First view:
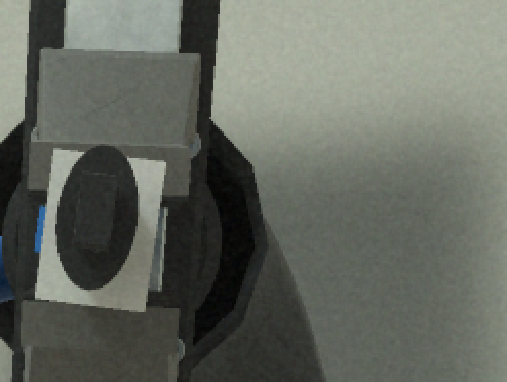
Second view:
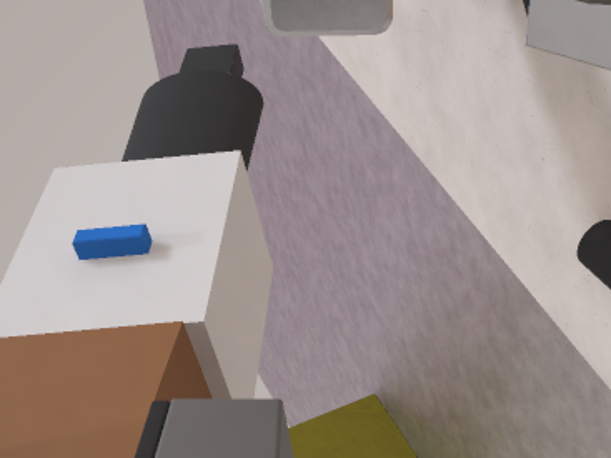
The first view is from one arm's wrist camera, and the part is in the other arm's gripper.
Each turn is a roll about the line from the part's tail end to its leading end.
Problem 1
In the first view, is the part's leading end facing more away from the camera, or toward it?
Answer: toward

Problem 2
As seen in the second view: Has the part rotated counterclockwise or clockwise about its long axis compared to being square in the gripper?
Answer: counterclockwise

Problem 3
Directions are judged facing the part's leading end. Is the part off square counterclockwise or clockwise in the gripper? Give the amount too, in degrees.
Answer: clockwise, 4.3°
